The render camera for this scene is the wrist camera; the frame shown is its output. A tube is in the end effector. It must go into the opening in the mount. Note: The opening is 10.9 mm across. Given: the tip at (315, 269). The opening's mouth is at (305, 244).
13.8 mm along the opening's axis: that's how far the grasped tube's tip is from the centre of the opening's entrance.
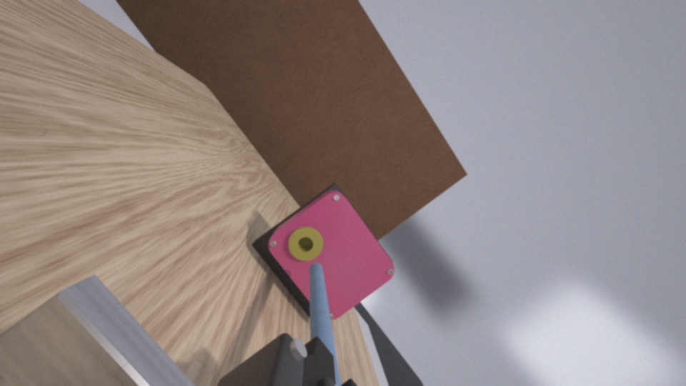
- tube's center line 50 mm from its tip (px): (318, 301)
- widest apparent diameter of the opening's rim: 15 px
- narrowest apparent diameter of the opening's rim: 15 px
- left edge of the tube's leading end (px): (309, 268)
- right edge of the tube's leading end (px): (322, 269)
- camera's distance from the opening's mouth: 20.9 cm
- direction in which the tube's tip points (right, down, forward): [-0.12, -0.06, 0.99]
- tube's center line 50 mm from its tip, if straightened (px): (315, 304)
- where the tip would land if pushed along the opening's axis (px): (315, 262)
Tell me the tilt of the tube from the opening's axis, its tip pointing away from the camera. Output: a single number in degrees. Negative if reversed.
2
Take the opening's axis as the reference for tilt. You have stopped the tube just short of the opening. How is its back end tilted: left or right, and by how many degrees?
Right, 2°
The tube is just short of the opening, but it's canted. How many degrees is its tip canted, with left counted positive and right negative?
+2°
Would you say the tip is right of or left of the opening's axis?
right
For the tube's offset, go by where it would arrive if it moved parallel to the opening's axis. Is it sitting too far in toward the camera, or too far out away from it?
Too far out away from it
